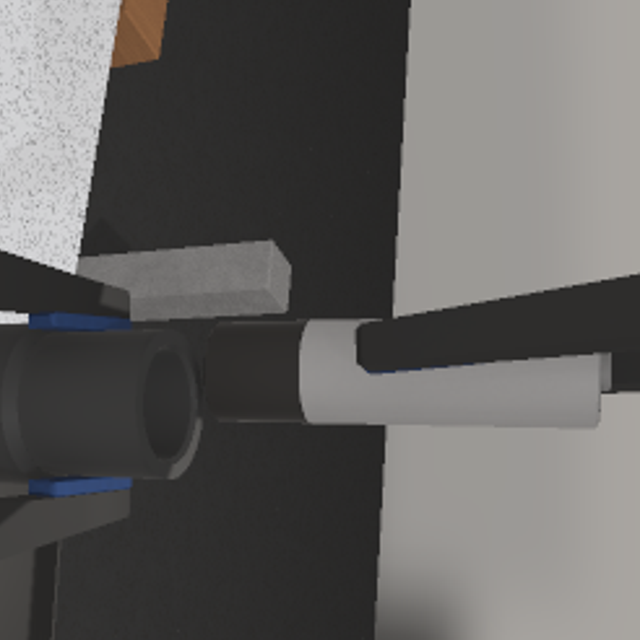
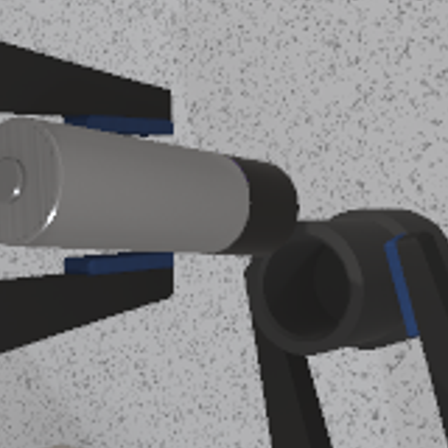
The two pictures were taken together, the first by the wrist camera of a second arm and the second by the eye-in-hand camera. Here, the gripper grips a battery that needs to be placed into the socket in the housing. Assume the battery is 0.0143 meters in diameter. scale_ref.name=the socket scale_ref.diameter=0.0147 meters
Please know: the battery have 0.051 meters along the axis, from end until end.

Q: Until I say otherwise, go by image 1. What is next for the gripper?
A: Swing the battery's back end 3.9° to the near side, pivoting on its leading end. Move the battery 4 mm toward the bottom of the picture and 13 mm to the near side. Then guide it straight in.
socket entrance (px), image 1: (171, 404)
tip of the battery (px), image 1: (219, 371)
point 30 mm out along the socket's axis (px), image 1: (399, 405)
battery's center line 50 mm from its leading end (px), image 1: (598, 371)
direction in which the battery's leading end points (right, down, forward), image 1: [-0.94, -0.01, 0.35]
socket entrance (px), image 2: (302, 287)
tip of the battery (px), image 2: (259, 208)
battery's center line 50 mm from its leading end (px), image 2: (12, 180)
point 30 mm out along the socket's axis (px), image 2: (179, 305)
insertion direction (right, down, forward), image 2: [0.56, 0.03, 0.83]
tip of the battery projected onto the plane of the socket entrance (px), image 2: (264, 208)
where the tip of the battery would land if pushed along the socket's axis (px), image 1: (210, 371)
